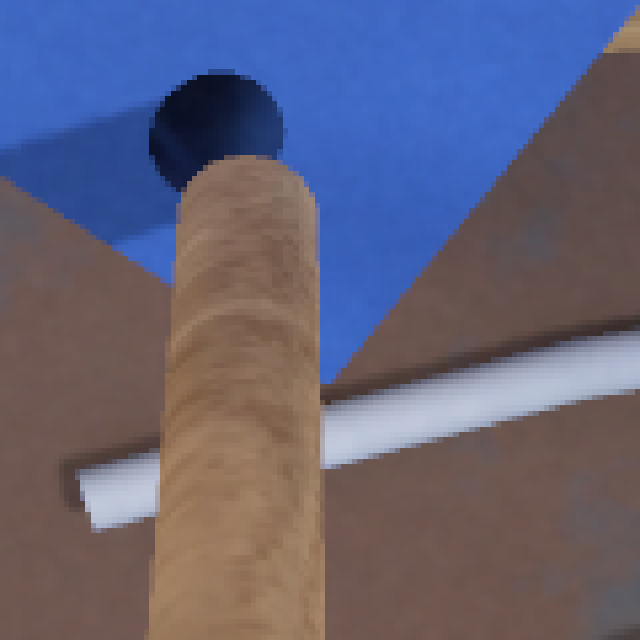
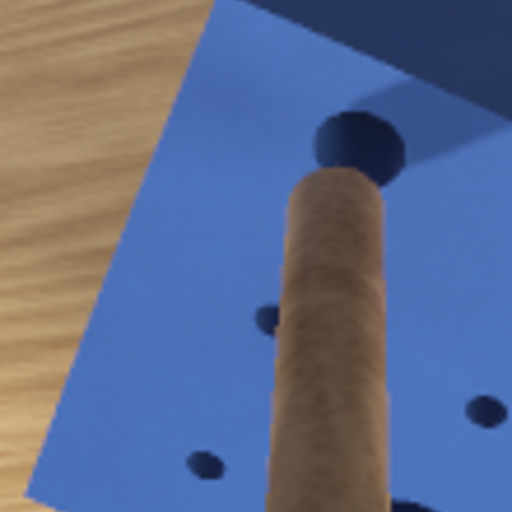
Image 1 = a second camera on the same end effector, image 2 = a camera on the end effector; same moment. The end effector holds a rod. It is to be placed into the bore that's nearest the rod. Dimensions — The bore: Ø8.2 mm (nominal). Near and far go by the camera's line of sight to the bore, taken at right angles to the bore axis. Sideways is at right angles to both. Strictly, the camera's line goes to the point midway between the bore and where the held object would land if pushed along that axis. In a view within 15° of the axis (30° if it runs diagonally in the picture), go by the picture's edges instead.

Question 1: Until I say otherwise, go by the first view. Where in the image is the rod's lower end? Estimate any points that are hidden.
[248, 213]
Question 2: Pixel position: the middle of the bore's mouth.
[217, 137]
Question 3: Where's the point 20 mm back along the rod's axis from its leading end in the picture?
[243, 401]
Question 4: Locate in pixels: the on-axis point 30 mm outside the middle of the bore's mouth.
[340, 357]
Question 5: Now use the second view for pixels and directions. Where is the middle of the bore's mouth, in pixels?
[359, 150]
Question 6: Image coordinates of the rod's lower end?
[335, 206]
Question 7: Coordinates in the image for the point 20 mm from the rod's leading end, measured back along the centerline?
[331, 335]
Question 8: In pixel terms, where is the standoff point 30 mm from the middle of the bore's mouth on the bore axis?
[279, 376]
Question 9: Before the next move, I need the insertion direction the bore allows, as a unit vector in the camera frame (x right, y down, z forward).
[0.13, -0.67, 0.73]
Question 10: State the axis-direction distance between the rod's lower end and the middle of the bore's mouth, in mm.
10
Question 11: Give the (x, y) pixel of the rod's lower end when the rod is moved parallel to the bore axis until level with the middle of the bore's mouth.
[358, 142]
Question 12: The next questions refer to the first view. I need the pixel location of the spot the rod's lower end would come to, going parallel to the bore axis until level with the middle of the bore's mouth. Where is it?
[213, 150]
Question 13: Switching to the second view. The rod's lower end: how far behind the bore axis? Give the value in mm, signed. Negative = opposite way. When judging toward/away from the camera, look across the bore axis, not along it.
-1
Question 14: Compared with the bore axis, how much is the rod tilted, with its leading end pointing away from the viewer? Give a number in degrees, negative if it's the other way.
11
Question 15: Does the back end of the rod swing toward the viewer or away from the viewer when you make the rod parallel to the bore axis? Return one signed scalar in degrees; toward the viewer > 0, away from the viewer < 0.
-11
